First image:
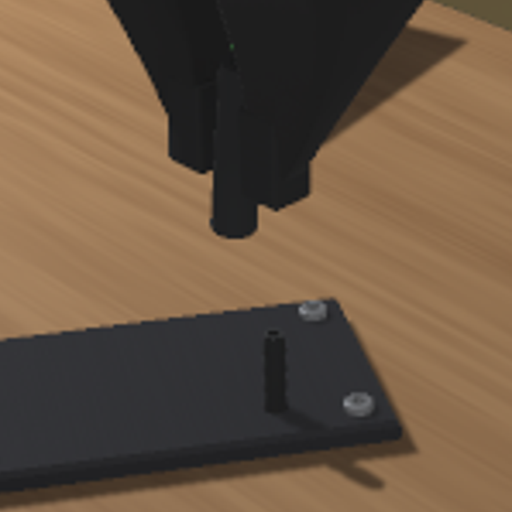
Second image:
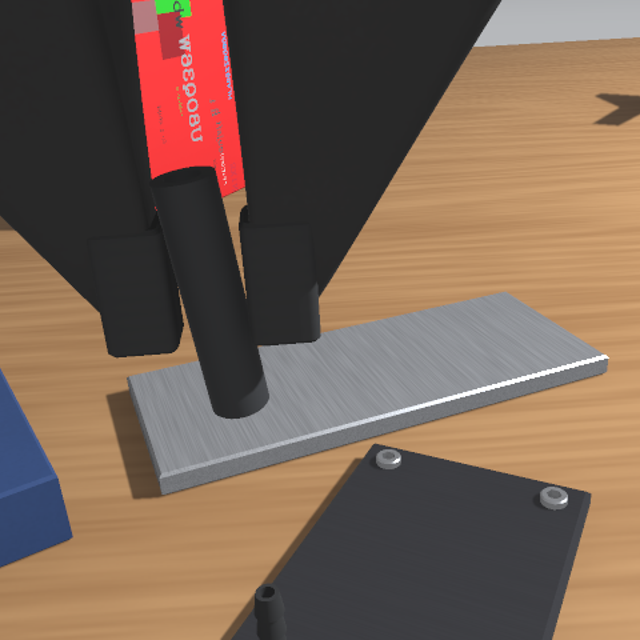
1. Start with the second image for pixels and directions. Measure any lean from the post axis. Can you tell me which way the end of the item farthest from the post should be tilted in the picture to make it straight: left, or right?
Right

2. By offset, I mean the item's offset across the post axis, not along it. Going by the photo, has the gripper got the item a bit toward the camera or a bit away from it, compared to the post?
A bit away from the camera, 9.0 mm.

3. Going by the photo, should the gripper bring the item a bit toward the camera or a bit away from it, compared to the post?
A bit toward the camera, 9.0 mm.

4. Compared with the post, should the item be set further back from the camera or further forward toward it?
Further forward
